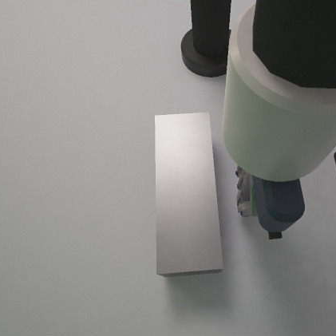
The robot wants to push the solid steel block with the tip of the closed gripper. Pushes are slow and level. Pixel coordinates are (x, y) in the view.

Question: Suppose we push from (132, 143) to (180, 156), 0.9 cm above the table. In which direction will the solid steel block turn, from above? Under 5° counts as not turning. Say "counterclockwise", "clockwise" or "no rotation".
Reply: clockwise
